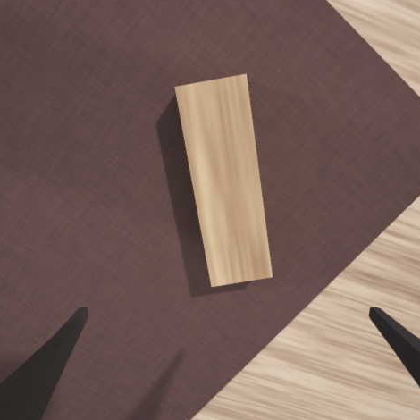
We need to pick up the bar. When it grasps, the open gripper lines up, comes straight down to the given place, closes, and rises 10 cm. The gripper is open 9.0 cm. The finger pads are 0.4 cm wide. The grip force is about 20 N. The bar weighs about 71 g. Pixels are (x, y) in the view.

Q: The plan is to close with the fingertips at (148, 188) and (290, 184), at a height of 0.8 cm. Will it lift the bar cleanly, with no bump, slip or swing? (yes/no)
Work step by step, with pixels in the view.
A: Way in: clear.
The fingers overlap it by 1.7 cm from their tips.
Width at the pads: 4.0 cm
Once gripped, the pads press on it about 5° from head-on.
Weight: about 71 g
Center of mass: (225, 185), 0.2 cm horizontally from the middle of where it's gripped
The pads can hold that.
Answer: yes
